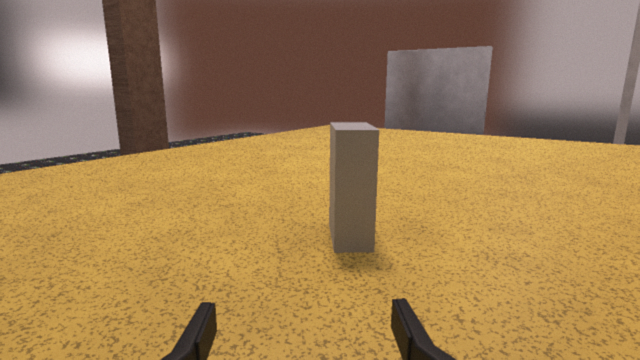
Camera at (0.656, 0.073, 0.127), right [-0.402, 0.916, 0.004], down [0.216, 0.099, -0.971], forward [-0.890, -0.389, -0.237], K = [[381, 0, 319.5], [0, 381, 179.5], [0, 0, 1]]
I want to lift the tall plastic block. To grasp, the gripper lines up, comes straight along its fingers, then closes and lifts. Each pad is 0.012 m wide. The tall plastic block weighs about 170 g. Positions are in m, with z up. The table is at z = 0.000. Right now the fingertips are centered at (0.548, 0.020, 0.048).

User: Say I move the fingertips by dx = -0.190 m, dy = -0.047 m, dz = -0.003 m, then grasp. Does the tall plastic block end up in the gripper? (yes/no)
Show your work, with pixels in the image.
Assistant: Open fingertips: (315, 186) and (388, 186)
Their height above the table: 0.045 m
Way in: clear.
The fingers overlap it by 0.034 m from their tips.
Width at the pads: 0.031 m
Once gripped, the pads press on it head-on.
Weight: about 170 g
Center of mass: (351, 183)
The pads can hold that.
Answer: yes

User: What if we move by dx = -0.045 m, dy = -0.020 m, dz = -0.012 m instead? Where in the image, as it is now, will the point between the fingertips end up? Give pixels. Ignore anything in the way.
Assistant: (308, 278)

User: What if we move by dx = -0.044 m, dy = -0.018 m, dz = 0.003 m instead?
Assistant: (312, 249)
